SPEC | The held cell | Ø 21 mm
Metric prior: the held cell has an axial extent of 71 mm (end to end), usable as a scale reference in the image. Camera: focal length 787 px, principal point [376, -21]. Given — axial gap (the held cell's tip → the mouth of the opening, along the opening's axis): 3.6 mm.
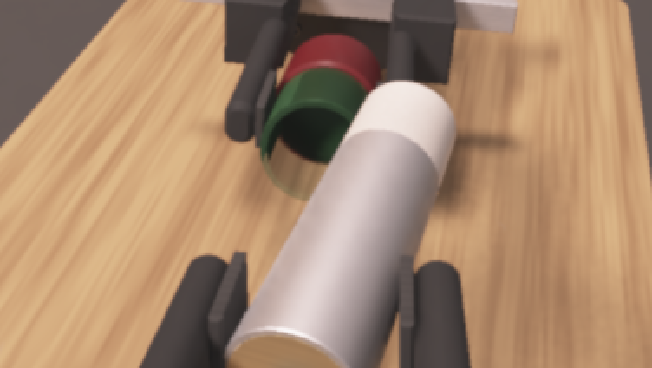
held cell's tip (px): [408, 123]
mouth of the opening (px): [314, 152]
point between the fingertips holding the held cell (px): [323, 284]
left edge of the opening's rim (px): [266, 145]
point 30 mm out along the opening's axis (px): [296, 218]
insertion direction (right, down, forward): [0.04, -0.20, 0.98]
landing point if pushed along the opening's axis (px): [408, 117]
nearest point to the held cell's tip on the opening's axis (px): [312, 158]

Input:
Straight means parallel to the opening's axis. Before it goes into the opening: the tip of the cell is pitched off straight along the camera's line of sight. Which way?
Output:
Toward the lens

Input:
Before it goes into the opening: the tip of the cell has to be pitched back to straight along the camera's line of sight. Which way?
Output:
Away from the lens

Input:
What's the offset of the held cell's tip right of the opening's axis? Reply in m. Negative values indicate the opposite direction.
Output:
+0.020

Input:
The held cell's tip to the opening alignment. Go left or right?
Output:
left

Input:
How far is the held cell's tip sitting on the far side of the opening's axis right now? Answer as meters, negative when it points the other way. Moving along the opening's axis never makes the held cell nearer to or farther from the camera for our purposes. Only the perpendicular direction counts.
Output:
-0.011

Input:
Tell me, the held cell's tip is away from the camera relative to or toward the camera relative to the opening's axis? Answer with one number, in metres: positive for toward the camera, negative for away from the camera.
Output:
+0.011
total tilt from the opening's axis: 17°
